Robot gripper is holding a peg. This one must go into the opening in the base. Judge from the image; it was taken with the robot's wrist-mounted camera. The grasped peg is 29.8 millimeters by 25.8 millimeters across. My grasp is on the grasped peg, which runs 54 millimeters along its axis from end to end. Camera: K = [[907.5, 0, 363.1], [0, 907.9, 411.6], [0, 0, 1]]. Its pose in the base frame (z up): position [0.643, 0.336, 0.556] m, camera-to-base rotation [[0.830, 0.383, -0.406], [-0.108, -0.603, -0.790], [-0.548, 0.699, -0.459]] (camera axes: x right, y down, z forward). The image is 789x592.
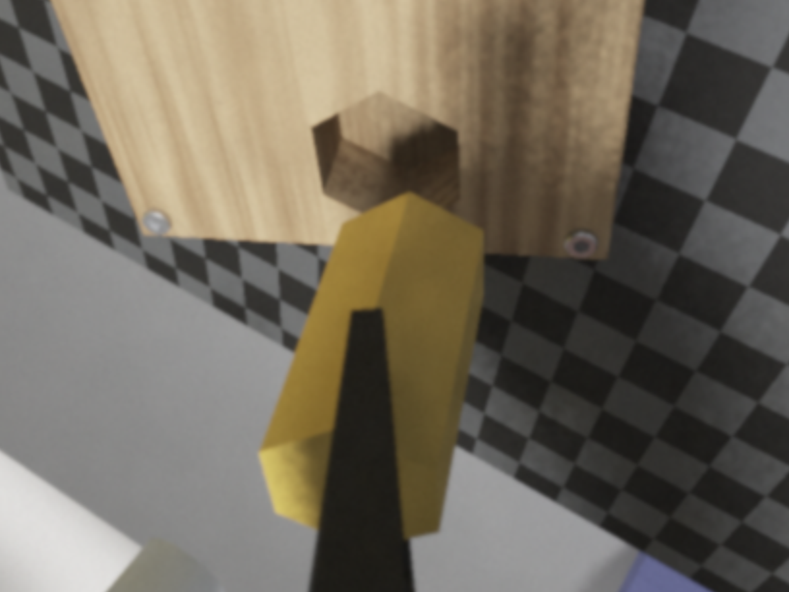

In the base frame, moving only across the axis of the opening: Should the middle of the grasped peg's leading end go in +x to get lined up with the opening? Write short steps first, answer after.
Move right ≈ -9.3 mm, along [0.89, -0.27, -0.37]
Move away from the camera ≈ -4.8 mm, along [-0.25, -0.96, 0.10]
x: -9.3 × 0.89 + -4.8 × -0.25 = -7.1 mm
=> no
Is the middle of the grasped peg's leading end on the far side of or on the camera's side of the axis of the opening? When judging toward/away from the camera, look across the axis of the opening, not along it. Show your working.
Tip at (413, 259), opening at (387, 164)
Gap along the axis ≈ 18.0 mm
Pushed straight in, it lands at (428, 195)
Its miss has a component of 19.7 px away from the camera
Scale that way ≈ 4.06 px/mm
Offset = 19.7 / 4.06 = 4.9 mm
=> far side
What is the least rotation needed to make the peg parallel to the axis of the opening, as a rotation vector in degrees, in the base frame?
[4, 0, -2]
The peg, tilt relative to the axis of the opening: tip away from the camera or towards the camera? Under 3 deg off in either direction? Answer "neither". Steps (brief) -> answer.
If it were straight, the peg would be seen about 45° from end-on
It's seen about 40° from end-on
Its tail end leans 45 - 40 = 5° towards the camera, so its tip points away from the camera
=> away
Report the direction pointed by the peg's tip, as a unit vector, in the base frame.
[-0.37, -0.08, -0.93]
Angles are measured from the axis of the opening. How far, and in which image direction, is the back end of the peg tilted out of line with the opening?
2° to the left
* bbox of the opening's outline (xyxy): [312, 95, 460, 225]
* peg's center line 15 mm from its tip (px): (399, 314)
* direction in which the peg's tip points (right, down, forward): [0.21, -0.74, 0.64]
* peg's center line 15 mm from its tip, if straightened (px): (400, 318)
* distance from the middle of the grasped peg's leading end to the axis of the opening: 10.5 mm
